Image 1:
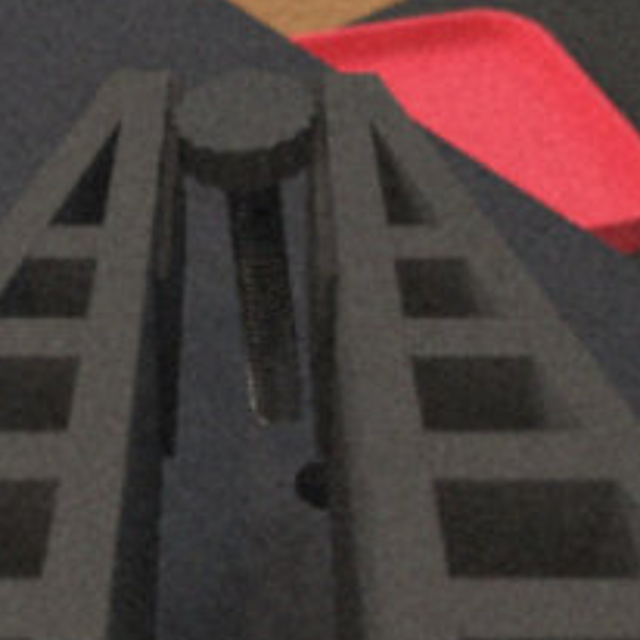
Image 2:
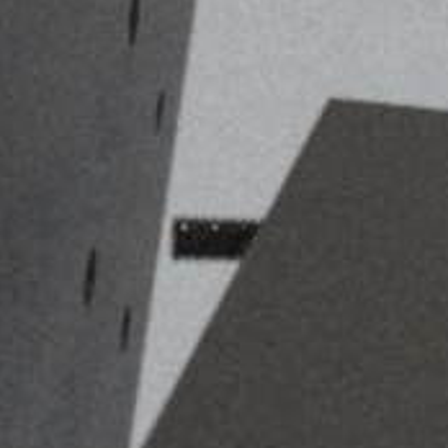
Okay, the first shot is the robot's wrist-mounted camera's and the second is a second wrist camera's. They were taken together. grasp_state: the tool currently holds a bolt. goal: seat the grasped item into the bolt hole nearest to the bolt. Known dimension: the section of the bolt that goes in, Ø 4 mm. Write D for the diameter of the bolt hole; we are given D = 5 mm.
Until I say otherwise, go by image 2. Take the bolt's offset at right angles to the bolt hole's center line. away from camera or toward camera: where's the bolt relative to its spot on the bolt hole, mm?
toward camera, 1 mm
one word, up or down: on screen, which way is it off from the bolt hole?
up
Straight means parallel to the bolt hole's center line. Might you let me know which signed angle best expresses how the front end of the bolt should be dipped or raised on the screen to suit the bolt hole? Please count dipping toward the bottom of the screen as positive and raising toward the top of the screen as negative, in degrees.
-4°
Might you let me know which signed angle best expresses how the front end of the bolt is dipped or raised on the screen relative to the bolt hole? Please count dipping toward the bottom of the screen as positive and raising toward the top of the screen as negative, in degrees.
+4°
